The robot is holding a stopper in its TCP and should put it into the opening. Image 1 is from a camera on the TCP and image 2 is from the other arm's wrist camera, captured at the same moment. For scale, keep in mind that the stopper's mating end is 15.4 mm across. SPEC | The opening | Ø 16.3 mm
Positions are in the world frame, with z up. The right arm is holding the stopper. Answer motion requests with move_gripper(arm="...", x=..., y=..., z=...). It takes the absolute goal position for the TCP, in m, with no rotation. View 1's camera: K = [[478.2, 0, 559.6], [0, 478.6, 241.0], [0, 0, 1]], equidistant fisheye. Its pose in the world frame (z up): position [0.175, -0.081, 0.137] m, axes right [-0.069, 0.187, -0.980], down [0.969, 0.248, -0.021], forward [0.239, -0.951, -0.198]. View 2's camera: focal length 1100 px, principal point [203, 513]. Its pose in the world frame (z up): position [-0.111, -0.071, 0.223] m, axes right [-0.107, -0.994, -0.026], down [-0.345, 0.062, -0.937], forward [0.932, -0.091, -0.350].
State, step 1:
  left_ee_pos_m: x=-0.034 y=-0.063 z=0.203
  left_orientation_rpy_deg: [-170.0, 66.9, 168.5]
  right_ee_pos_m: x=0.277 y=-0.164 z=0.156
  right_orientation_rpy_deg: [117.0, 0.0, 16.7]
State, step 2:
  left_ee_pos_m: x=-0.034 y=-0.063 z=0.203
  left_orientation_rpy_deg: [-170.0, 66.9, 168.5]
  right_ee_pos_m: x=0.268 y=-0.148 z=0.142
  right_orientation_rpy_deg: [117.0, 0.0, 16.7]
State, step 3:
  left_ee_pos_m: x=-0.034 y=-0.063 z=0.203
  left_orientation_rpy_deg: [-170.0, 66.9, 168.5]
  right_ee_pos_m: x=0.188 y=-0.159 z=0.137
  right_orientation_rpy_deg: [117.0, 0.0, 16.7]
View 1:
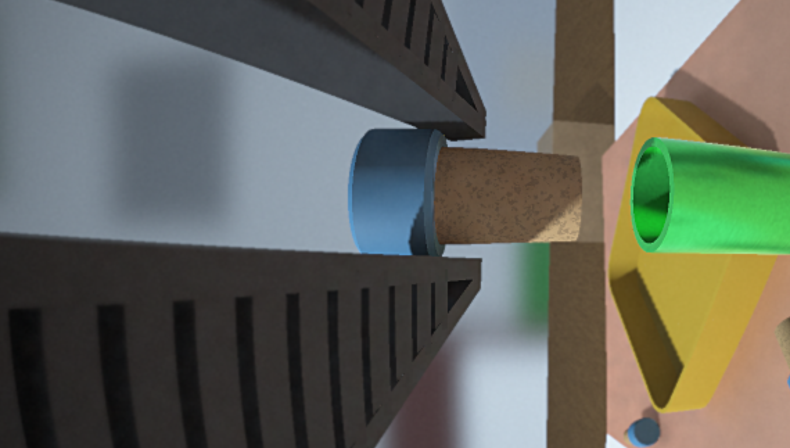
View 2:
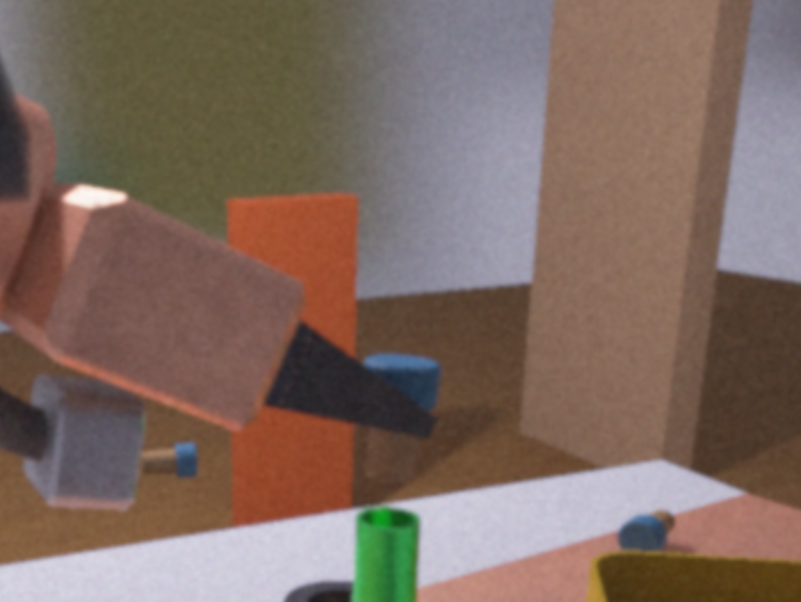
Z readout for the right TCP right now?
0.137 m

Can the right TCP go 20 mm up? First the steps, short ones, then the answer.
Now at x=0.188 y=-0.159 z=0.137
Move by x=0.000 y=0.000 z=0.020
x: 0.188 + 0.000 = 0.188
y: -0.159 + 0.000 = -0.159
z: 0.137 + 0.020 = 0.157
=> move_gripper(arm="right", x=0.188, y=-0.159, z=0.157)

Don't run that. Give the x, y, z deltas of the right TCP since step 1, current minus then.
x=-0.089 y=0.005 z=-0.019
